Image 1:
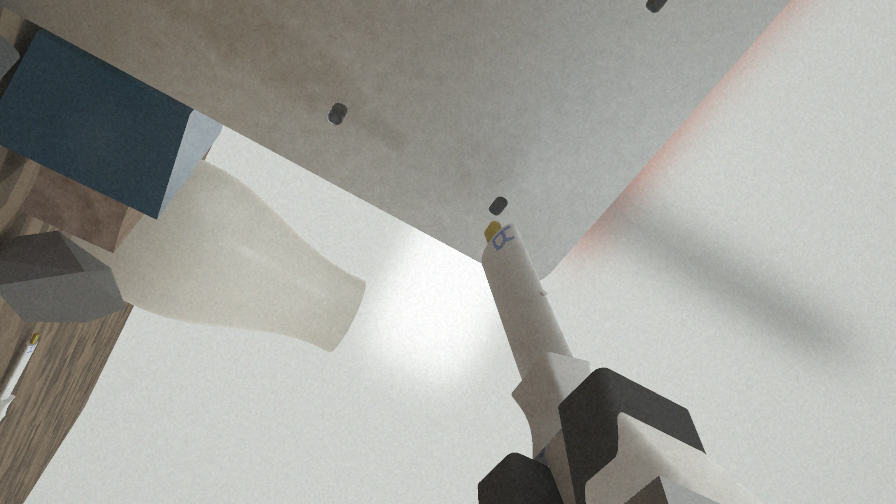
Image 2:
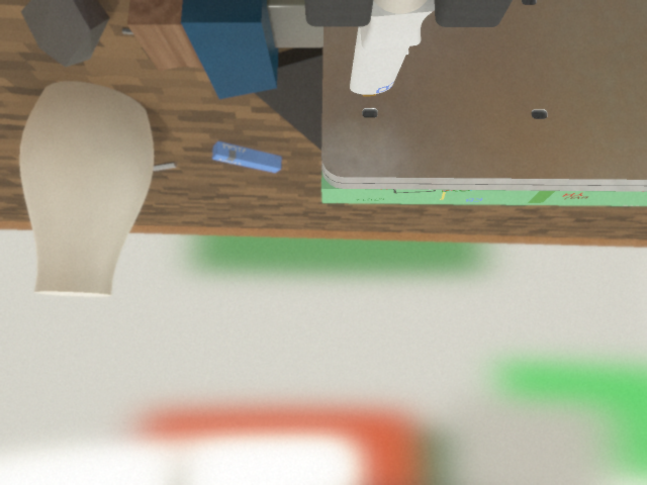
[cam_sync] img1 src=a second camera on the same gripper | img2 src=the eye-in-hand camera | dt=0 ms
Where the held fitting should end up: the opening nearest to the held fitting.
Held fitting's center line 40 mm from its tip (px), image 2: (393, 9)
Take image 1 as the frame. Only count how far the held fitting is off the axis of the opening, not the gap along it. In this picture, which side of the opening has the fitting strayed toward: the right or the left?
It has strayed toward the left.
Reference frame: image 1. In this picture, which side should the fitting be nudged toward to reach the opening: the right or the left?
It should be nudged toward the right.
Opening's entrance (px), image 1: (498, 206)
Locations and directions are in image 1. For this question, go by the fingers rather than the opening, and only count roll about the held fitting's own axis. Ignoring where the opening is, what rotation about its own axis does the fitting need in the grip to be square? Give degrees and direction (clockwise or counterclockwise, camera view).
5° clockwise
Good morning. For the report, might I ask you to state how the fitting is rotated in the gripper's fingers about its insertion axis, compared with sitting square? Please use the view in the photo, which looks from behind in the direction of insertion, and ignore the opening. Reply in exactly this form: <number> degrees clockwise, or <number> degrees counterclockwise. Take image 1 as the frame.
5 degrees counterclockwise
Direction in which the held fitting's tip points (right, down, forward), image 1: [-0.18, -0.63, 0.76]
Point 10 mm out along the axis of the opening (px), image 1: (501, 233)
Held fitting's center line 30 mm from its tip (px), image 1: (538, 349)
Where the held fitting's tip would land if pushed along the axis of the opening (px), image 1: (489, 206)
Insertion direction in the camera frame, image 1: [0.00, -0.55, 0.84]
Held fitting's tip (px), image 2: (369, 92)
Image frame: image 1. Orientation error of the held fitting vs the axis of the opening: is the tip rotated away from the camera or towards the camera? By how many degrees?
Towards, 8°
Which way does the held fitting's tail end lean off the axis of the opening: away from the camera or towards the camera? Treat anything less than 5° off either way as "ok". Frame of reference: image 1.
Away
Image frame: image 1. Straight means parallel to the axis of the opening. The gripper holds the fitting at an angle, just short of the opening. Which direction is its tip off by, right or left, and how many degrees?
Left, 10 degrees
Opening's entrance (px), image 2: (370, 113)
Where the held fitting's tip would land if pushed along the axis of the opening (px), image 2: (366, 108)
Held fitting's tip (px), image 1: (491, 228)
